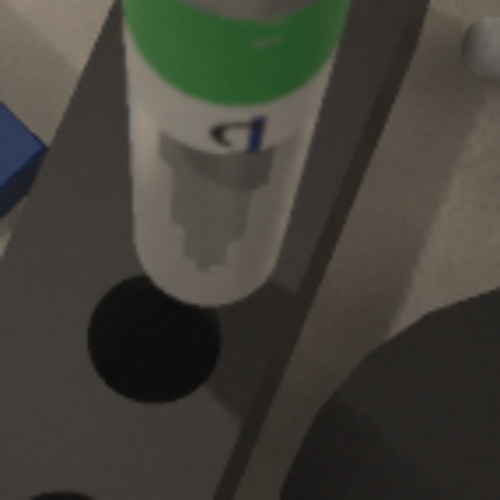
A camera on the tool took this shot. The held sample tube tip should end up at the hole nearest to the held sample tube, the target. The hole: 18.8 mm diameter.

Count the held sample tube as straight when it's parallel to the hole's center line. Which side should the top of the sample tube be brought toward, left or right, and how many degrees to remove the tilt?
Left, 3°

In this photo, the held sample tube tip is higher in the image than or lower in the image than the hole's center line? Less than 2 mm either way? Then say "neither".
Higher
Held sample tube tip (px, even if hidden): (208, 236)
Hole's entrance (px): (154, 338)
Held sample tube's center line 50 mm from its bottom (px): (224, 92)
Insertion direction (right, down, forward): [-0.07, 0.14, 0.99]
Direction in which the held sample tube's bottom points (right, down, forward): [-0.12, 0.13, 0.98]

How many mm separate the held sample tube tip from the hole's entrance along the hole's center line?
Hard to tell when looking along the axis: probably 15 to 40 mm. A look from the side would settle it.
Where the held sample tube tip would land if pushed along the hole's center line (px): (211, 295)
